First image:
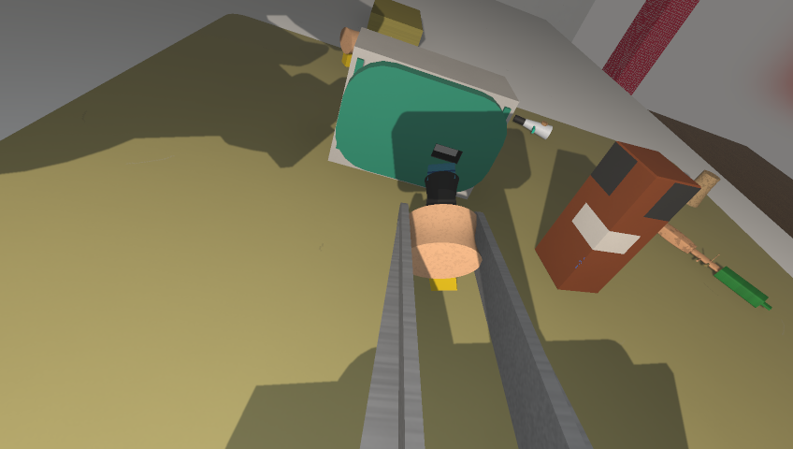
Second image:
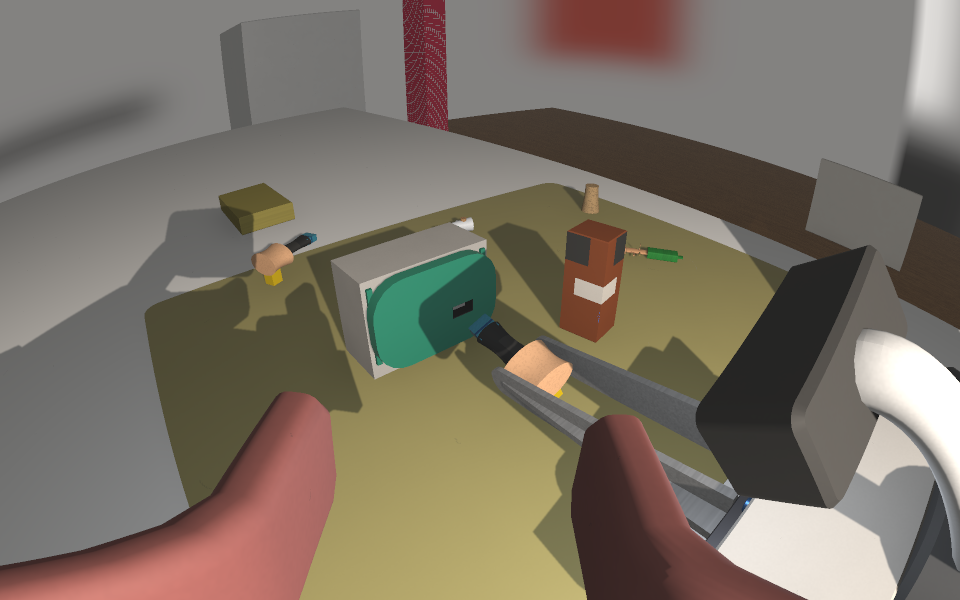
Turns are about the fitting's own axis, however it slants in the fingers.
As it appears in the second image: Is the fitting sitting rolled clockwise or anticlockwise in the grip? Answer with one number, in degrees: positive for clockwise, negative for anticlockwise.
-17
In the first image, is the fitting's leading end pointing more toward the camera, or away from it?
Away
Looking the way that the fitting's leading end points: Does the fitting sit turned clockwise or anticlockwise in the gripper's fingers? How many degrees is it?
Anticlockwise, 17°
